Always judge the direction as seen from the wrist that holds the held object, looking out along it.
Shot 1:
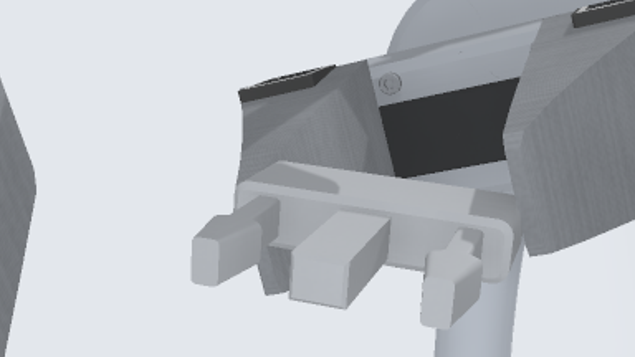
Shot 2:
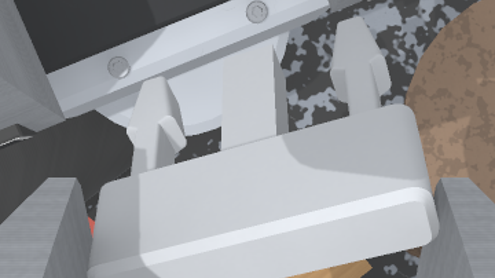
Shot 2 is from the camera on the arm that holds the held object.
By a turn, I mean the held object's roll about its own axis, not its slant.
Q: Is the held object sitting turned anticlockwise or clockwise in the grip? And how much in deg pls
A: 19° anticlockwise
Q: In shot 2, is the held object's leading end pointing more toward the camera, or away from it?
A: Away
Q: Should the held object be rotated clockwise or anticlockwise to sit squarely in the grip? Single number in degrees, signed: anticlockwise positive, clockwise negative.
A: -19
